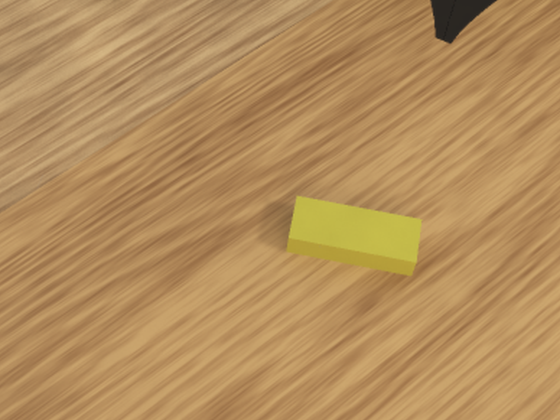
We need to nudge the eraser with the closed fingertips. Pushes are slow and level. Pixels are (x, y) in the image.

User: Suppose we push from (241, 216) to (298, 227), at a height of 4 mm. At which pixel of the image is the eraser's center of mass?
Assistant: (353, 235)

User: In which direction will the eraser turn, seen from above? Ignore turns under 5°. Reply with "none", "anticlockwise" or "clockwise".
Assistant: none
